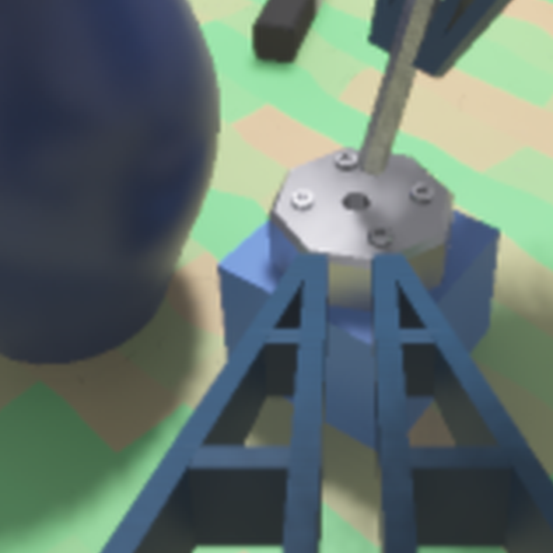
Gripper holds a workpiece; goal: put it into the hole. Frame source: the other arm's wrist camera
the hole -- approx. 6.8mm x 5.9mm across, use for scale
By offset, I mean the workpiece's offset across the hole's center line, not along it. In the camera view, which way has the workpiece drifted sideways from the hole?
To the right

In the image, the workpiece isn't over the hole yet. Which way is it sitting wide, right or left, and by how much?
Right, 3 mm

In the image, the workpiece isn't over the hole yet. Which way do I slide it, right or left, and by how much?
Left, 3 mm

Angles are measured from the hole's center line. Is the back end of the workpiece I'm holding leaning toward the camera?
No.

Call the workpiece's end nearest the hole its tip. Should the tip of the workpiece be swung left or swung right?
It should be swung right.
